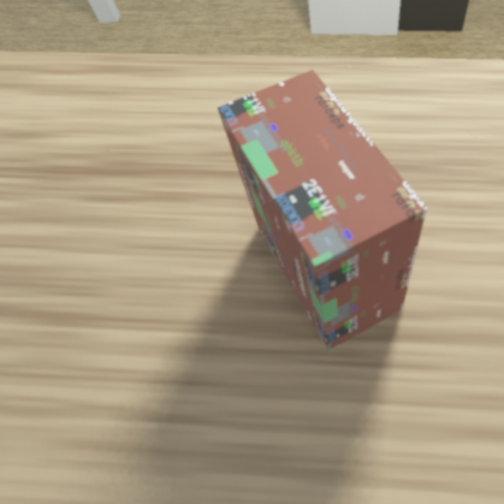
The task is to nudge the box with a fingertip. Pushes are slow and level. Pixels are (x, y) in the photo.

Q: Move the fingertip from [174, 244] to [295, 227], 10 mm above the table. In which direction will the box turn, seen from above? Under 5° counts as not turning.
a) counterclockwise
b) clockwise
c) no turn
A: b

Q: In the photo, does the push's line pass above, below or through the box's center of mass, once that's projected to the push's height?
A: Above it

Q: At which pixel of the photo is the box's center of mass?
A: [321, 220]
